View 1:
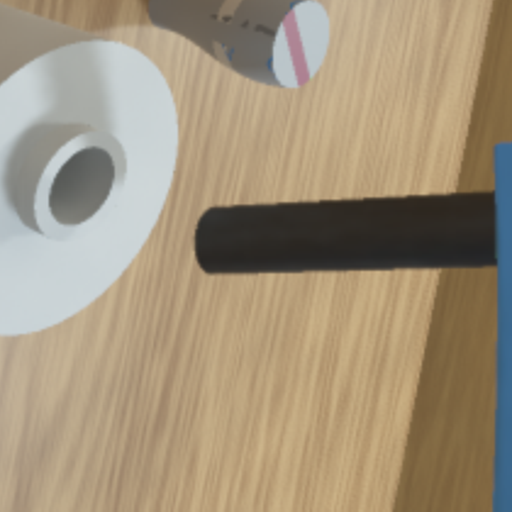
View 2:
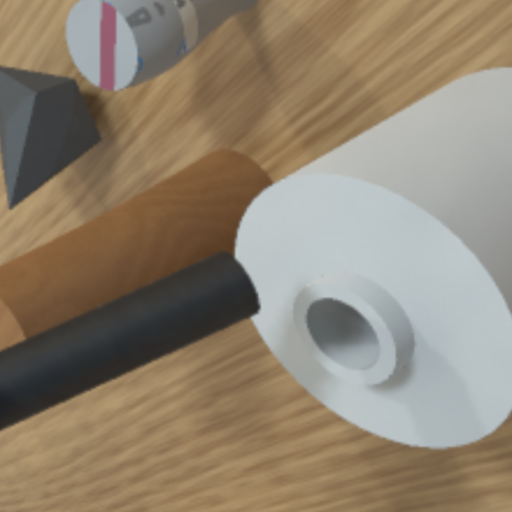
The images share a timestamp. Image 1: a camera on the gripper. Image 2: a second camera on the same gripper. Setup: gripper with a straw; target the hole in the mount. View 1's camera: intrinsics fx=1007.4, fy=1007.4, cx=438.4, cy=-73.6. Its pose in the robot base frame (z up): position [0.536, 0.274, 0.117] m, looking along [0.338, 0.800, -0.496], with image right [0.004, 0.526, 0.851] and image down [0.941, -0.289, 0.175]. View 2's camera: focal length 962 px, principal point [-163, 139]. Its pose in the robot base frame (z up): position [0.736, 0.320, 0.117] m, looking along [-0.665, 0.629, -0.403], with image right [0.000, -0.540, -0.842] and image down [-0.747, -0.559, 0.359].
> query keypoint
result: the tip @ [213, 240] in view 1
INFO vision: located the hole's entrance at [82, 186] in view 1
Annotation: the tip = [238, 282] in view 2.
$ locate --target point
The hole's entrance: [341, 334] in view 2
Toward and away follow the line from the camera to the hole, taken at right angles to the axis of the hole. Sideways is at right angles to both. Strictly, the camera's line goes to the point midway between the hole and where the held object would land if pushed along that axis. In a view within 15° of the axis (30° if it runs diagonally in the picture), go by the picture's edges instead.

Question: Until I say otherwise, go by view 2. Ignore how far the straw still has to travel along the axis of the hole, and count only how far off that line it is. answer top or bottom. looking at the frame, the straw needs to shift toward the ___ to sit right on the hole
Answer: bottom
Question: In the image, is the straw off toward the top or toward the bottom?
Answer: Top
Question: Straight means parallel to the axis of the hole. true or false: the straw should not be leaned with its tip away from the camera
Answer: false
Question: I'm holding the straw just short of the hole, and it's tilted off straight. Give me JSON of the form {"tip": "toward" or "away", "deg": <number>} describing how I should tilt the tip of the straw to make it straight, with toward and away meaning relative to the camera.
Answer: {"tip": "away", "deg": 19}
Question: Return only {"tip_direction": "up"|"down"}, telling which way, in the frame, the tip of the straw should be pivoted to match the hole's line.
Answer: {"tip_direction": "up"}
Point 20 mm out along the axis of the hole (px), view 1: [183, 231]
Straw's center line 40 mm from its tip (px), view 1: [462, 230]
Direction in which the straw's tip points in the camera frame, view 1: [-0.92, 0.15, 0.36]
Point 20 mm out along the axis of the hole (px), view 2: [251, 397]
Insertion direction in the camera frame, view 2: [0.84, -0.36, 0.40]
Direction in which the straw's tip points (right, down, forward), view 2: [0.92, -0.40, 0.06]
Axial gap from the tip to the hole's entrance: 1.44 cm
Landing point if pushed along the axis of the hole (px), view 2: [304, 241]
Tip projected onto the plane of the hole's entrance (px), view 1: [145, 210]
